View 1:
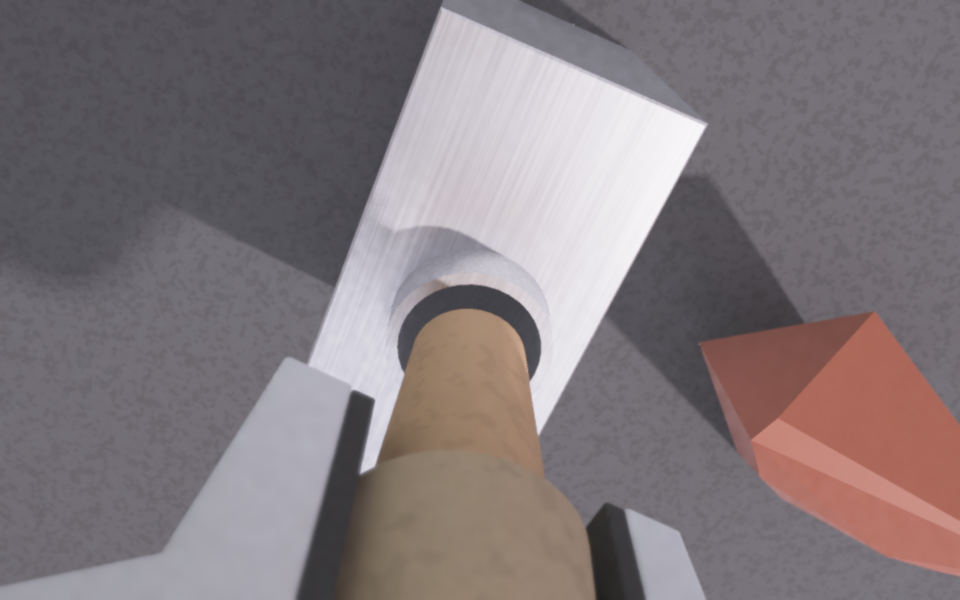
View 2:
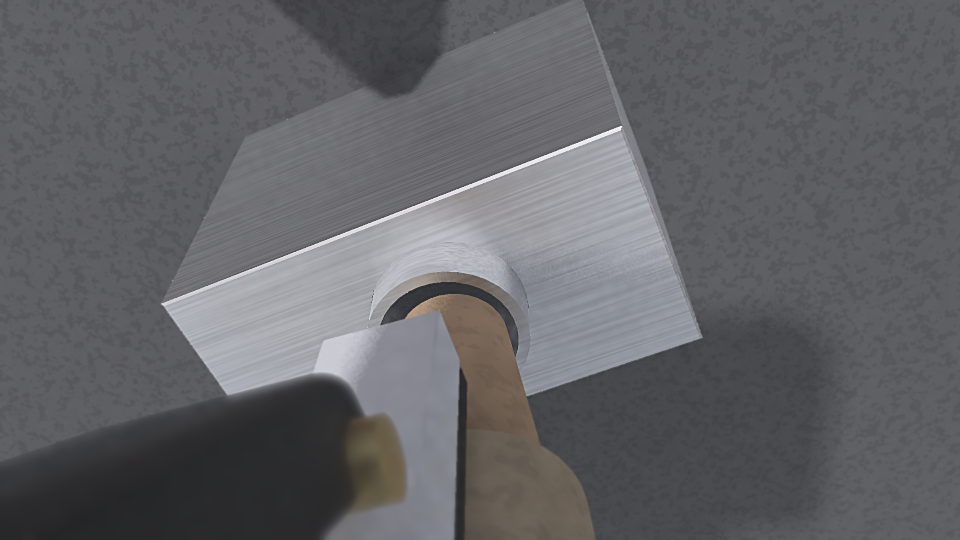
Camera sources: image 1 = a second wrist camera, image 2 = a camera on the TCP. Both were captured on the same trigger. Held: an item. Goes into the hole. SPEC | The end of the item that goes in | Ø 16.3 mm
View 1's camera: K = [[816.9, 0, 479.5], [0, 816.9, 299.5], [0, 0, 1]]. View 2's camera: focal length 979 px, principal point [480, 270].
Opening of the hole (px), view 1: [469, 349]
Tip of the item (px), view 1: [468, 357]
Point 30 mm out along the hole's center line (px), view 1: [465, 524]
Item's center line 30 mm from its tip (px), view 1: [453, 553]
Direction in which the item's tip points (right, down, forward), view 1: [0.03, -0.49, 0.87]
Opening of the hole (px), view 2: [448, 341]
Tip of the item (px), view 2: [453, 340]
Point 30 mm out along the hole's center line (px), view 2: [439, 527]
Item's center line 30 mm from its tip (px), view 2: [466, 522]
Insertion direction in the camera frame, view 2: [0.00, -0.52, 0.85]
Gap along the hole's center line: 0.6 mm
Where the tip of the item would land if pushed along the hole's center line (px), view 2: [453, 337]
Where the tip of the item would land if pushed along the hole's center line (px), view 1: [468, 355]

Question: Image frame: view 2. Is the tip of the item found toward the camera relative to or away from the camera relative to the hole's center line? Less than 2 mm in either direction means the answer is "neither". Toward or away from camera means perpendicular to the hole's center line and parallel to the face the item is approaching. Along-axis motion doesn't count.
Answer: neither

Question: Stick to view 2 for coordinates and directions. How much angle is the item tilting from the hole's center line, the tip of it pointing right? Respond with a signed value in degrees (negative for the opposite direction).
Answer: -4

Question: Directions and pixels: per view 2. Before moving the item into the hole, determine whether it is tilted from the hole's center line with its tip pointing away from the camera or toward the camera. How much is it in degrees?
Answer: Away, 1 deg

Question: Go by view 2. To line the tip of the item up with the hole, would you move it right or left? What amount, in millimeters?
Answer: Left, 0.6 mm

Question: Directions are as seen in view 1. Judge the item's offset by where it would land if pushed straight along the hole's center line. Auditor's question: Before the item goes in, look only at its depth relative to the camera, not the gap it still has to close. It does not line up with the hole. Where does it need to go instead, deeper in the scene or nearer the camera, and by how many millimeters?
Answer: Nearer the camera, 0.8 mm

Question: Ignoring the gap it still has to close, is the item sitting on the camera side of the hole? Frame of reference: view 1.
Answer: No
